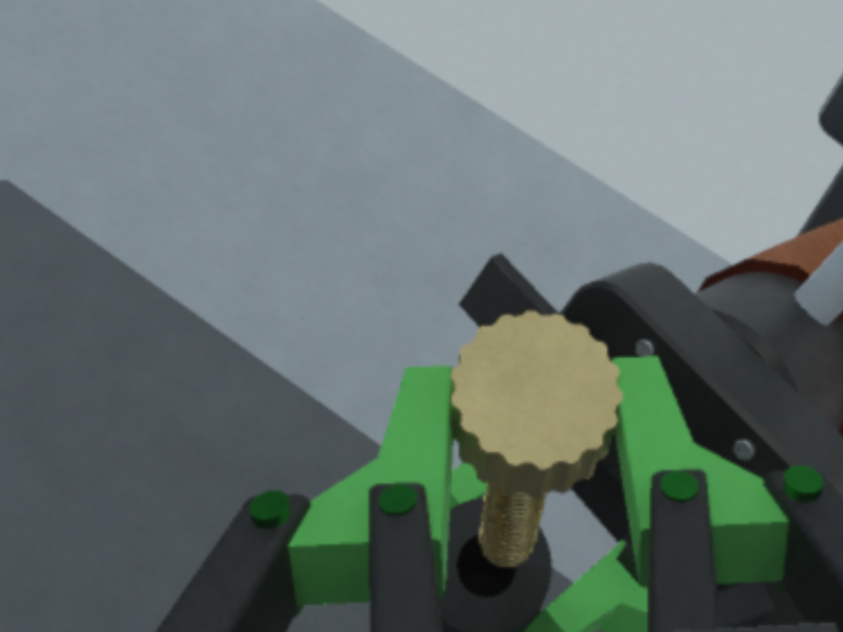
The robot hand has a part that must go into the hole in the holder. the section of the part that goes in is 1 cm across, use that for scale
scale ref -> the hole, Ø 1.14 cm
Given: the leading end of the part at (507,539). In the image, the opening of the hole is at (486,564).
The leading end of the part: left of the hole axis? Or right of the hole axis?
Right
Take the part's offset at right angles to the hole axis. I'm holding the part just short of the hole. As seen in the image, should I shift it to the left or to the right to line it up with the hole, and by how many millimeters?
To the left, 2.5 mm
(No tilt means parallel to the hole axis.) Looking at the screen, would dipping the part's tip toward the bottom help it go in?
No
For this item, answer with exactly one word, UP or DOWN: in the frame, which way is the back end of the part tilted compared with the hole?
UP
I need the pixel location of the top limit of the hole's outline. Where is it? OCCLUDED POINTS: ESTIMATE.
(488,532)
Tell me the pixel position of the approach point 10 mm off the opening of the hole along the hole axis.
(490,550)
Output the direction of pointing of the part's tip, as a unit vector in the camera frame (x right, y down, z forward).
[-0.11, 0.71, 0.69]
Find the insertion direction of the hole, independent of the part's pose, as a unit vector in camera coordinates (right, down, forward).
[-0.11, 0.62, 0.78]
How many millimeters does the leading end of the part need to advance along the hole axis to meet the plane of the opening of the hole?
Unclear from nearly end-on: probably 6 to 28 mm. A side view would help.
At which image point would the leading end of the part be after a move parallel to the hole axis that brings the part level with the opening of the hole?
(499,563)
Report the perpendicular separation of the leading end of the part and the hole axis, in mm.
2.5
